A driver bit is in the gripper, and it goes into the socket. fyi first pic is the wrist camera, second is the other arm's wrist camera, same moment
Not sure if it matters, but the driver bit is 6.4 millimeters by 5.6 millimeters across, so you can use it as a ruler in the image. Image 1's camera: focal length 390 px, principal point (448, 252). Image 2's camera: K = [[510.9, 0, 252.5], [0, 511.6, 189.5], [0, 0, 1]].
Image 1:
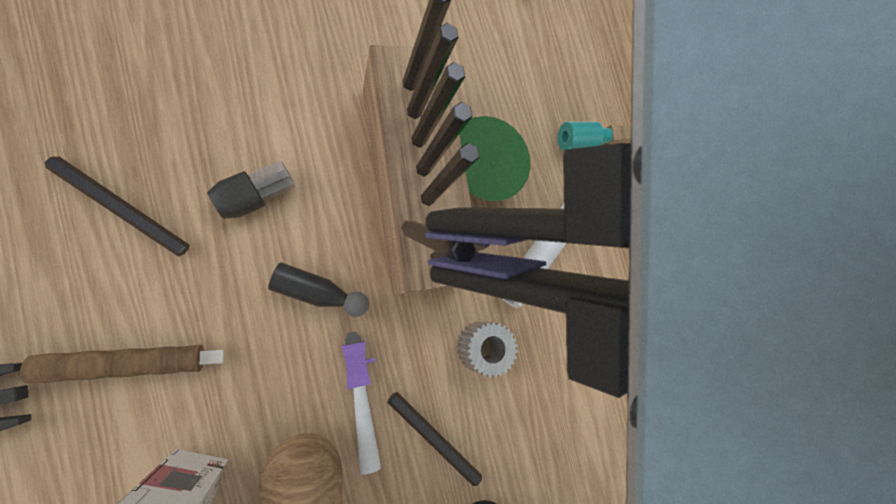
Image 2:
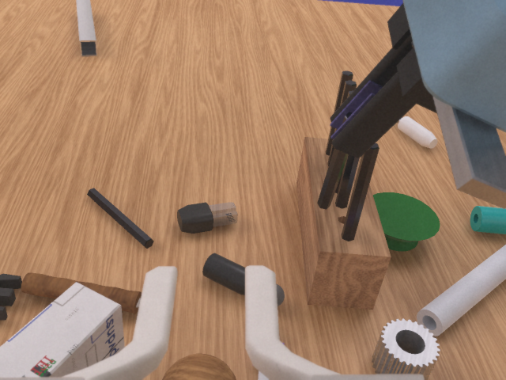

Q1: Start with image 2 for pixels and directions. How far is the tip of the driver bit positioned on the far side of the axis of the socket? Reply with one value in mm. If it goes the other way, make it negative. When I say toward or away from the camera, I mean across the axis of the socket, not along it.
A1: -3.3

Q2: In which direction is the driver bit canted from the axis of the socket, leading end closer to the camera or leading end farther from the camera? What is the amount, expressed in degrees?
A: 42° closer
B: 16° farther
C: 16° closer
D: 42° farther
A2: B
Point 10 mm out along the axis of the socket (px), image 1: (439, 223)
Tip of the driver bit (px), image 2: (323, 204)
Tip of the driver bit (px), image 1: (408, 228)
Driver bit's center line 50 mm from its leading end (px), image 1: (453, 245)
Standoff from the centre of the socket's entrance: 8.6 mm

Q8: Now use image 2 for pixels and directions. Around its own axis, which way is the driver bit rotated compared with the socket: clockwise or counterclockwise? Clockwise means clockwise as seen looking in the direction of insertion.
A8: Counterclockwise

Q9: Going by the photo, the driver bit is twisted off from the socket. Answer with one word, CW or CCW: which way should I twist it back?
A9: CW

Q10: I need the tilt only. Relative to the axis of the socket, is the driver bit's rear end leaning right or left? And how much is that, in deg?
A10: Right, 4°
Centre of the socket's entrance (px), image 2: (344, 220)
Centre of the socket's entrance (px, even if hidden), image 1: (432, 228)
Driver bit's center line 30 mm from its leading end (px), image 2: (337, 164)
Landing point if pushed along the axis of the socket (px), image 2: (320, 218)
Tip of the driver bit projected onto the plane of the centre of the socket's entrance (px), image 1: (404, 232)

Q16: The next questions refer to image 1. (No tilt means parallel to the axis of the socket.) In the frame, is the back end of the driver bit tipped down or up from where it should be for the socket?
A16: down
